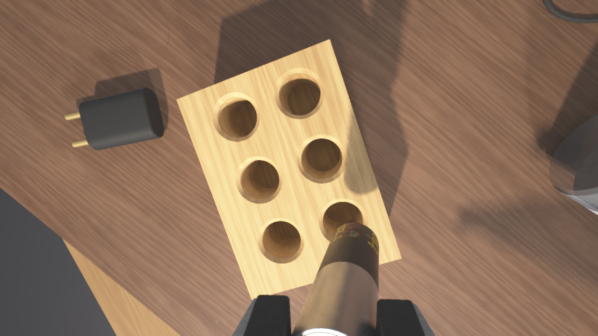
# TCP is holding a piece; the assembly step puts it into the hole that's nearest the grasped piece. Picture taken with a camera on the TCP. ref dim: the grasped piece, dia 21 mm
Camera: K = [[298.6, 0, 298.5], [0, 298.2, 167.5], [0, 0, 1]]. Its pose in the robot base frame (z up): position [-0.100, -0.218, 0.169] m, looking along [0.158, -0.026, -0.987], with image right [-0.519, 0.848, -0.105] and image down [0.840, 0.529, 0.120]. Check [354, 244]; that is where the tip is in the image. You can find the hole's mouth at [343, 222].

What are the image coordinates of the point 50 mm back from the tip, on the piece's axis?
[340, 315]
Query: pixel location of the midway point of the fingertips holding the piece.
[332, 331]
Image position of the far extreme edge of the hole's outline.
[346, 241]
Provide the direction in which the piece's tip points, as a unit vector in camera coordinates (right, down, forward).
[0.26, -0.16, 0.95]
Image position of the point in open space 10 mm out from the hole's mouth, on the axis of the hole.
[343, 228]
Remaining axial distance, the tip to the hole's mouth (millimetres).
23.5 mm
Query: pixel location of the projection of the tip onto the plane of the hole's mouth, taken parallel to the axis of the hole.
[351, 227]
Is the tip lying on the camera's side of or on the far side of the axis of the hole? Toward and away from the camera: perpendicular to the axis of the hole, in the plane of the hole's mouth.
far side
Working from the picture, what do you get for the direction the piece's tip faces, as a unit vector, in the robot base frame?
[-0.12, 0.11, -0.99]
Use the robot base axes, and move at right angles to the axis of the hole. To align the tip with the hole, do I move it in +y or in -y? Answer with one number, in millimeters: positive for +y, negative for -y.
-5.1
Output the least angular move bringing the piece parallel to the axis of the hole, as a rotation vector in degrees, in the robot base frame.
[-7, -7, 0]
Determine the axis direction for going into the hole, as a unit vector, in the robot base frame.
[0.00, 0.00, -1.00]
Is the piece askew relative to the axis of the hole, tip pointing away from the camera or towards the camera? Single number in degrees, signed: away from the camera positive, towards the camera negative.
-1
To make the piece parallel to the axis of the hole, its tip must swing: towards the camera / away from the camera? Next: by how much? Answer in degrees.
away, 1°
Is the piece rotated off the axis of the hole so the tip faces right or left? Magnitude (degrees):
right, 9°
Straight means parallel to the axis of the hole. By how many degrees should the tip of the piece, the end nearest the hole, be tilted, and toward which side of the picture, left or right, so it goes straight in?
9° to the left
